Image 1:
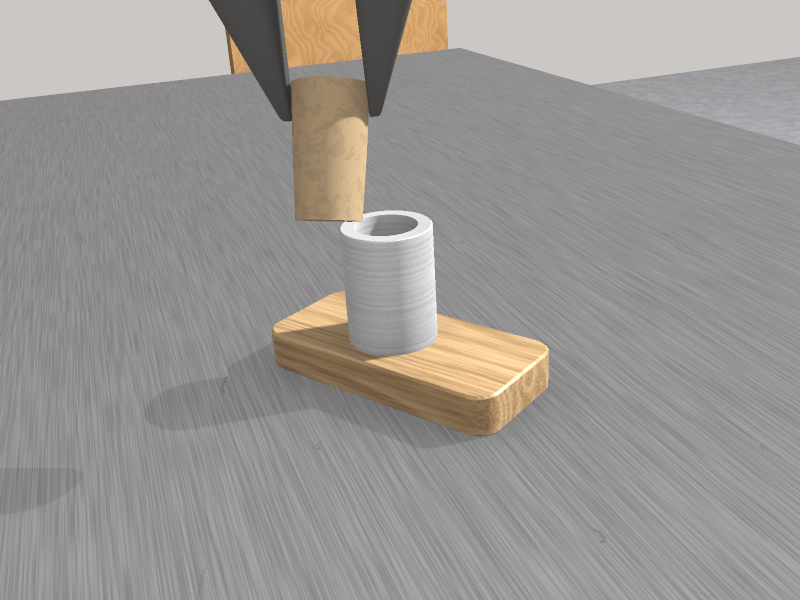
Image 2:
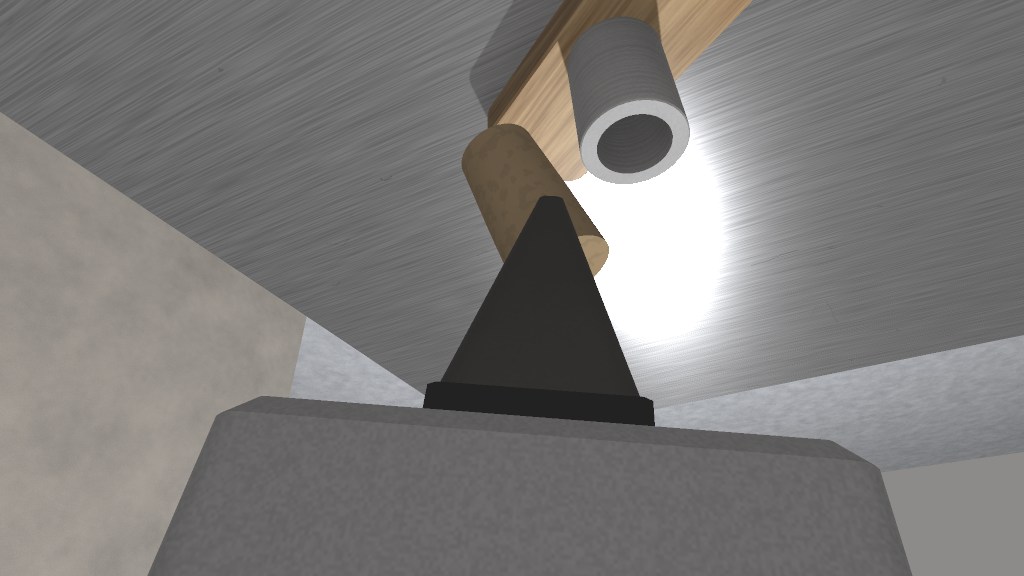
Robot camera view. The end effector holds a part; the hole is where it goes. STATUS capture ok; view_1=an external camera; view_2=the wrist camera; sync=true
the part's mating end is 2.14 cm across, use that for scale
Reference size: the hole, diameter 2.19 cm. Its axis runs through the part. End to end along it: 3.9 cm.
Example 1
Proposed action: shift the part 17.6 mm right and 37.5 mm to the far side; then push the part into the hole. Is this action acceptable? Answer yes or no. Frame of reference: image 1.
No. Tilt the part's tail end 6° left and 20° to the near side, pivoting on its tip. Then make that move, and slide it straight in.
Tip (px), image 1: (328, 220)
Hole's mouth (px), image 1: (385, 224)
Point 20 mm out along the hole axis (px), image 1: (381, 167)
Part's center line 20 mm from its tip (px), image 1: (329, 151)
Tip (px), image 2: (497, 155)
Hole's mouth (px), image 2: (634, 145)
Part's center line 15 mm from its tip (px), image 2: (520, 195)
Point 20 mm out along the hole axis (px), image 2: (646, 194)
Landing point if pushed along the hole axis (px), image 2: (496, 116)
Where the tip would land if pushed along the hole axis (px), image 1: (333, 270)
